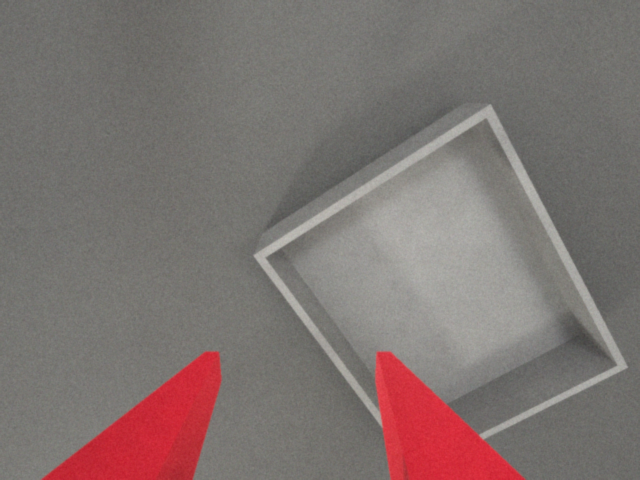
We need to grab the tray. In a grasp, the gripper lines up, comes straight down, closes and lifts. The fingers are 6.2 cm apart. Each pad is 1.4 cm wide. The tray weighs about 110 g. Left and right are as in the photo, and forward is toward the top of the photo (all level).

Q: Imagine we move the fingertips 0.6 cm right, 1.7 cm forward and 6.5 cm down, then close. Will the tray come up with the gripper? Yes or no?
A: Yes

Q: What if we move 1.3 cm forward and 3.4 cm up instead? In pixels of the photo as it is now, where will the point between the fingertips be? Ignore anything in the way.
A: (292, 391)
